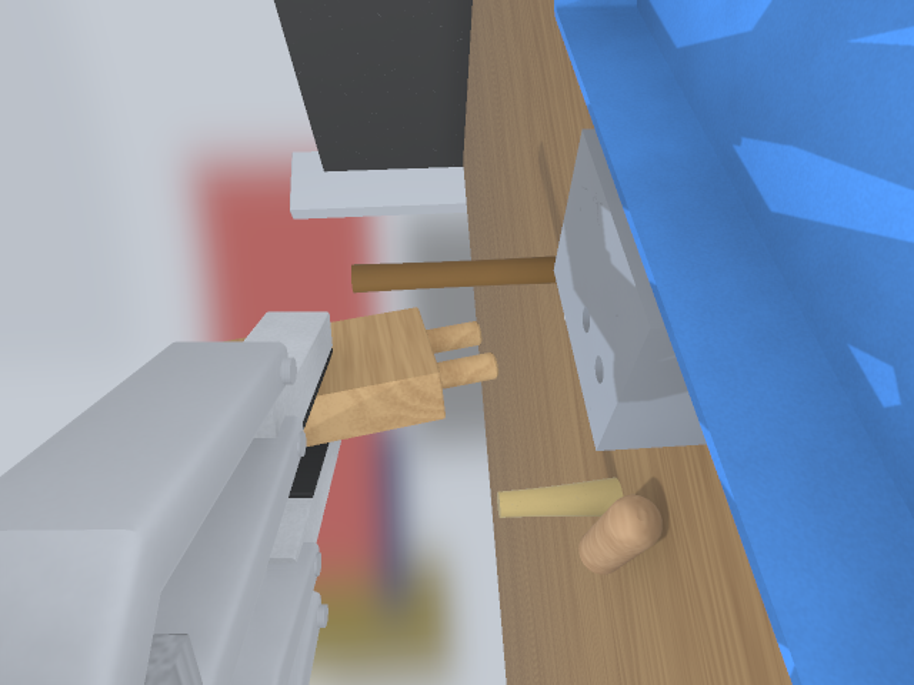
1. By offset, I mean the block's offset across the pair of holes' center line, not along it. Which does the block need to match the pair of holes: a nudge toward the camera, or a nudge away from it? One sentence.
It needs a nudge away from the camera.

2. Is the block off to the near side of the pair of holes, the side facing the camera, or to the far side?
near

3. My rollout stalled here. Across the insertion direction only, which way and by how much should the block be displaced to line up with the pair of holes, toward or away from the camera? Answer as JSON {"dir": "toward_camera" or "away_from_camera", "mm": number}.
{"dir": "away_from_camera", "mm": 4.3}

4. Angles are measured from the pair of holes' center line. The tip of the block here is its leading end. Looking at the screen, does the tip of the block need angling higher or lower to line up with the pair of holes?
Lower

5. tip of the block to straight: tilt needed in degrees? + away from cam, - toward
-5°

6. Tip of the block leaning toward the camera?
No

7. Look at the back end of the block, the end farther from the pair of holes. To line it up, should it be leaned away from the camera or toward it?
Away
